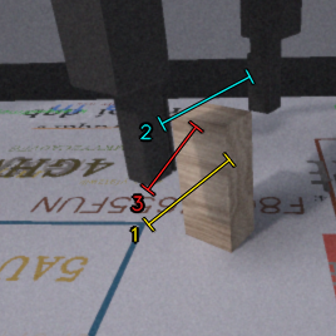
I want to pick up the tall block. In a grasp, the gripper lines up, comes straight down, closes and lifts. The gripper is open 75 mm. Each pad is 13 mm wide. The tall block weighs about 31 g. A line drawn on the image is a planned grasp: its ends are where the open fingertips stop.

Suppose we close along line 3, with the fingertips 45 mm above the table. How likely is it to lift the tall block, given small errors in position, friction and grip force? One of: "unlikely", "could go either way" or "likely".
unlikely
